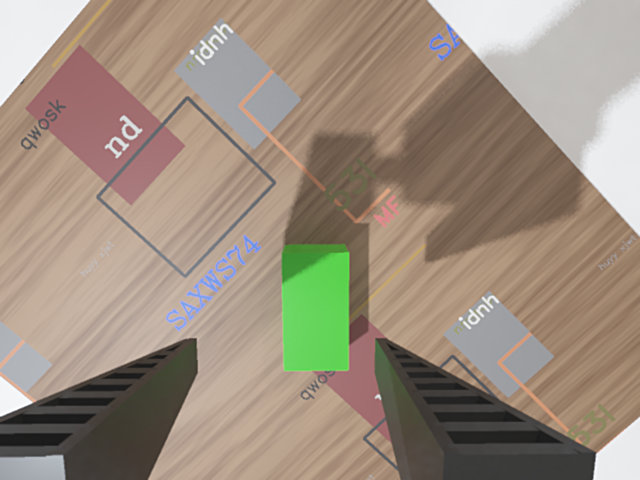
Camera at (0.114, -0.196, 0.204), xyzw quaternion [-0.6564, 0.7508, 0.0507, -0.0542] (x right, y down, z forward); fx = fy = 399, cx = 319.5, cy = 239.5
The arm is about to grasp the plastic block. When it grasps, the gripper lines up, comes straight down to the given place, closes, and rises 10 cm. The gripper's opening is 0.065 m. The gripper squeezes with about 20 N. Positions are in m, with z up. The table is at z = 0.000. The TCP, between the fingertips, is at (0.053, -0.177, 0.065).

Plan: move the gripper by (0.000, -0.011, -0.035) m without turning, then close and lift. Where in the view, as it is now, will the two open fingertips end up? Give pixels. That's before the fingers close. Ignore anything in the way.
(244, 318) and (388, 318)

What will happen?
The fingers miss it, and close on air.

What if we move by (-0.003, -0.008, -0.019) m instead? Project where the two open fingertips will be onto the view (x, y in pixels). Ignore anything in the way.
(231, 340) and (388, 340)
